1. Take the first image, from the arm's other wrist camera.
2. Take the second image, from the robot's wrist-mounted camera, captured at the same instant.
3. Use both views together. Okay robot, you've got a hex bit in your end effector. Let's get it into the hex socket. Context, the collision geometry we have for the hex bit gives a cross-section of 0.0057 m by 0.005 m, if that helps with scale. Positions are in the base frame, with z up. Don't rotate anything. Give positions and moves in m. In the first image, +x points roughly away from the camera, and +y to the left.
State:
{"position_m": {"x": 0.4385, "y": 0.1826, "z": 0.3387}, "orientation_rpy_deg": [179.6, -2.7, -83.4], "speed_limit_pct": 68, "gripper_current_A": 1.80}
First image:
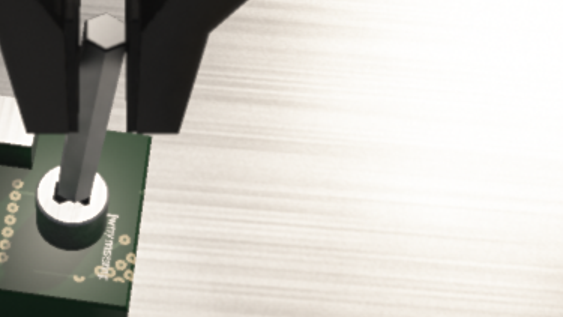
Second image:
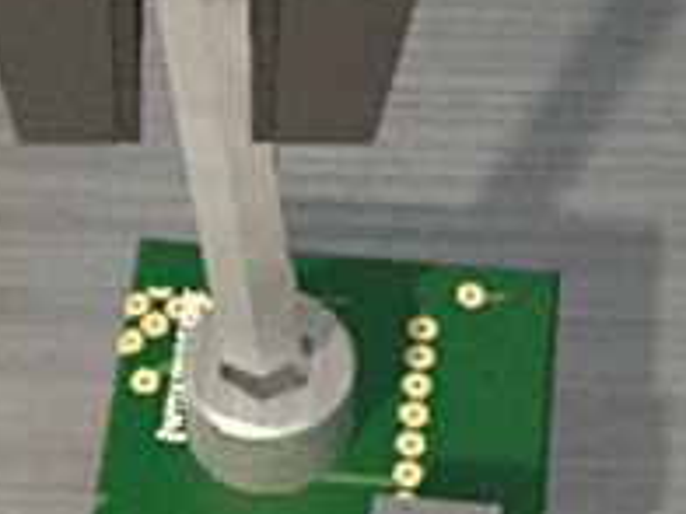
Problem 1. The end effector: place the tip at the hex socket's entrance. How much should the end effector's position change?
{"x": 0.0000, "y": 0.0003, "z": -0.0016}
